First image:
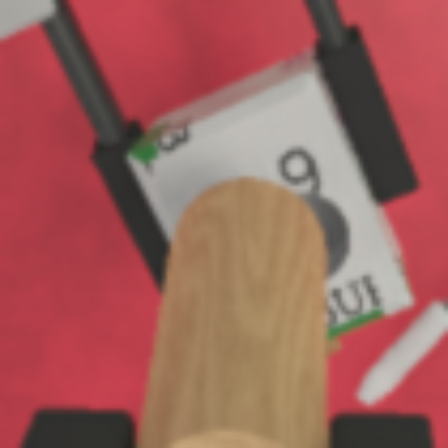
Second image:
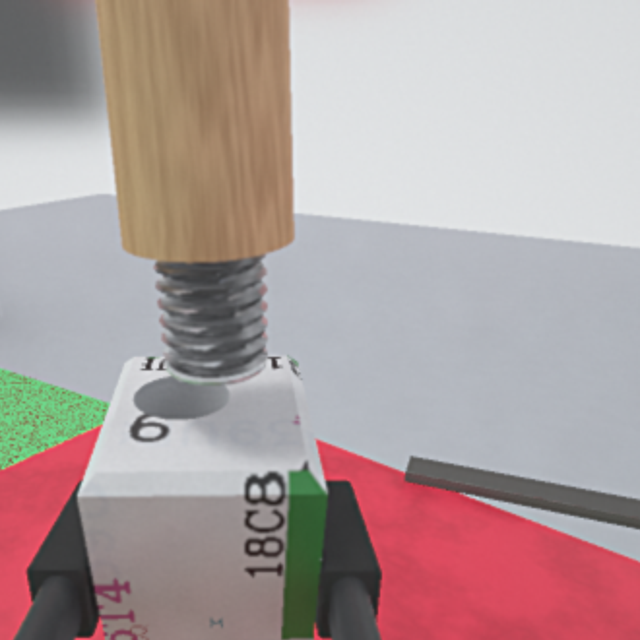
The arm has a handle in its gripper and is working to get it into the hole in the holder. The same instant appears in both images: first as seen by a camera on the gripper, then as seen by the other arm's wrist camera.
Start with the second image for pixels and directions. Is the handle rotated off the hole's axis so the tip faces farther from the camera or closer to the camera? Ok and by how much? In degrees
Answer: 0°
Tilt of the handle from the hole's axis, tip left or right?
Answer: Right
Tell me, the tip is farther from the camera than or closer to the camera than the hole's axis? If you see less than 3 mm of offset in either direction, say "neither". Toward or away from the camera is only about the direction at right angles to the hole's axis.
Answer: Closer
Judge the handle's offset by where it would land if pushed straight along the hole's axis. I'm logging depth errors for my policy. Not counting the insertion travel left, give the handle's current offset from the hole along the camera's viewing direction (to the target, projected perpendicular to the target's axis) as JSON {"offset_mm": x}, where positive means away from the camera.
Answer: {"offset_mm": -7.3}
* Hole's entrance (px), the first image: [303, 239]
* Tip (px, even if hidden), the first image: [250, 229]
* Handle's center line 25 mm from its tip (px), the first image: [247, 264]
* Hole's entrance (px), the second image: [181, 395]
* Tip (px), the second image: [216, 365]
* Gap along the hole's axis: 8.8 mm
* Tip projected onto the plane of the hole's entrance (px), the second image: [218, 415]
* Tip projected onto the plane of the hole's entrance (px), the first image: [253, 218]
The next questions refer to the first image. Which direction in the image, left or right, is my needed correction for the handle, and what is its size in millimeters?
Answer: Right, 8.6 mm
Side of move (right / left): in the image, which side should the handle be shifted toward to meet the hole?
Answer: Right
